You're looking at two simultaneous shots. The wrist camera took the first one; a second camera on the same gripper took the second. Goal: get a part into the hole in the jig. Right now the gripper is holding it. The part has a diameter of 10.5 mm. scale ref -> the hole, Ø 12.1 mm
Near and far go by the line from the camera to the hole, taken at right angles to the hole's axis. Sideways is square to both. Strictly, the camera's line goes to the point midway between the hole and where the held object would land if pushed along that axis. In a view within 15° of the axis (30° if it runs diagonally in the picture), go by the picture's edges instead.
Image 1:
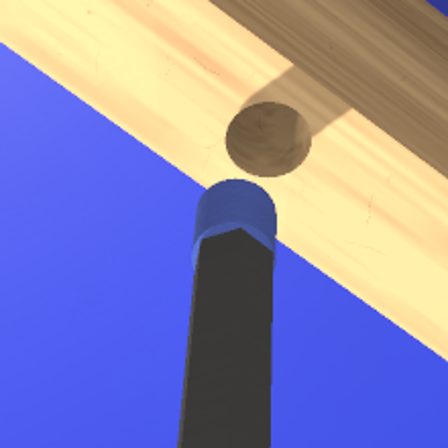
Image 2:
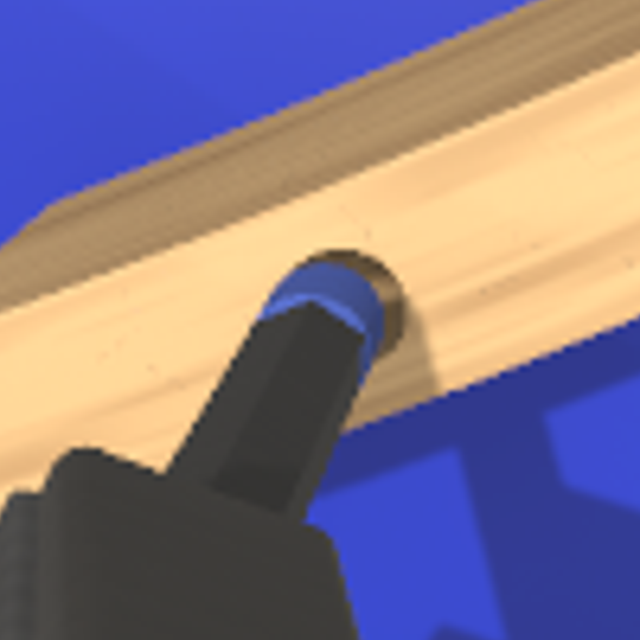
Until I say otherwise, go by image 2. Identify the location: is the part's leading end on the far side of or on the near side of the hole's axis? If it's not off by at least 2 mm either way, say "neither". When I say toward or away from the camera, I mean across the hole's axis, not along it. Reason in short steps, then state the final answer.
Image 2: leading end at (326, 317), hole at (343, 309)
Image 1: leading end at (236, 210), hole at (268, 140)
Let g be the gap along the axis, d the offset away from image 2's camera, and s the offset to the right in image 2
s ≈ -0.9 mm
In image 2 it looks 1.3 mm out along the axis: 0.36 g + 0.93 d = 1.3
In image 1 it looks 8.6 mm out along the axis: 0.53 g + 0.13 d - 0.84 s = 8.6
Solving: g = 16.0 mm, d = -4.8 mm
=> Near side
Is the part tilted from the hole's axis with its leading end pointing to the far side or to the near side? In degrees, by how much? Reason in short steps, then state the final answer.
Leading end at (326, 317)
30 mm back along its center line: (271, 427)
If it were straight, that would be at (248, 435)
The difference has a component of 19.1 px to the near side
At about 11.87 px/mm, that's 19.1 / 11.87 = 1.6 mm
Its back end leans asin(1.6 / 30) = 3° that way, so its leading end points to the far side
=> Far side, 3°
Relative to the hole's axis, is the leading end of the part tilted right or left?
Left
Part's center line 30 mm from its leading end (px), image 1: (227, 359)
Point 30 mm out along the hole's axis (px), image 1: (277, 275)
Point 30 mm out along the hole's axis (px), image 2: (273, 418)
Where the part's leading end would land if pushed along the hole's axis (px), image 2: (360, 265)
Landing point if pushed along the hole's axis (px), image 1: (234, 143)
